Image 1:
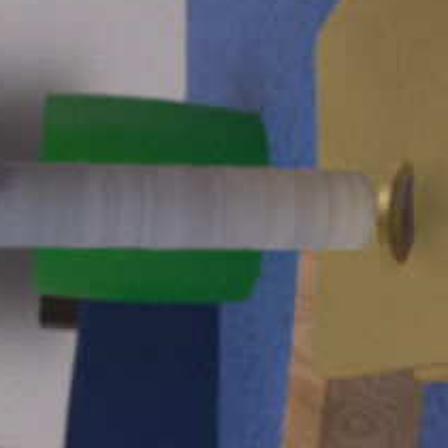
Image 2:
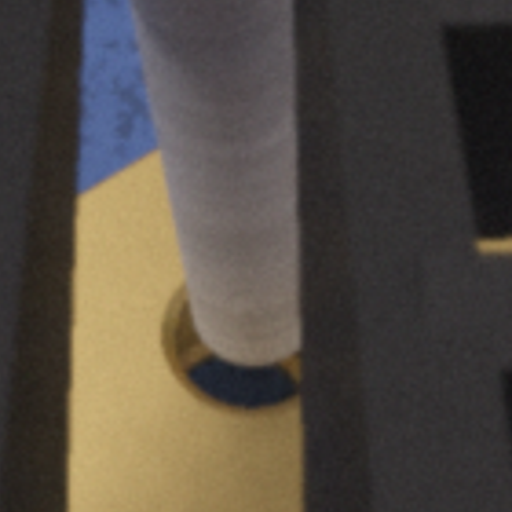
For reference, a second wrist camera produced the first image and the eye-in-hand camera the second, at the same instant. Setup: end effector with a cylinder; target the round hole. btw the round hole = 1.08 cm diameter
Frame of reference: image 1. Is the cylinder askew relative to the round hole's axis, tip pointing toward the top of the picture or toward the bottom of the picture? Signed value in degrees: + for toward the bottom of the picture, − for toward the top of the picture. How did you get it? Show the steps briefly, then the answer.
Tip at (362, 210)
30 mm back along its center line: (87, 205)
If it were straight, that would be at (86, 190)
The difference has a component of 14.8 px toward the bottom of the picture
At about 9.8 px/mm, that's 14.8 / 9.8 = 1.5 mm
Its rear end leans asin(1.5 / 30) = 3° that way, so its tip points toward the top of the picture
Answer: -3
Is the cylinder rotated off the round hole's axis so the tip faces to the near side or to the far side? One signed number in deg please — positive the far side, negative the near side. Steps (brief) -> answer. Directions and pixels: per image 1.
If it were straight, the cylinder would be seen about 71° from end-on
It's seen about 65° from end-on
Its rear end leans 71 - 65 = 6° to the near side, so its tip points to the far side
Answer: 6
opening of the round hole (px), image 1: (396, 212)
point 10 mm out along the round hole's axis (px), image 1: (309, 206)
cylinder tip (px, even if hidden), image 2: (255, 312)
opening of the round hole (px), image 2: (251, 334)
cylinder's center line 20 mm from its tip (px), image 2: (238, 173)
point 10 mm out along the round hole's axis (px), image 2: (261, 275)
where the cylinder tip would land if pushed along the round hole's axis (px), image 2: (251, 334)
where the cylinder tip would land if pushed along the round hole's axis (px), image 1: (396, 212)
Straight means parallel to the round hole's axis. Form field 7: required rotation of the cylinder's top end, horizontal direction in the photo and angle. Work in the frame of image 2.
Right, 7°
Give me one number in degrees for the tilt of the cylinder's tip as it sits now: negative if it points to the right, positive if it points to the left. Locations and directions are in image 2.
-7°
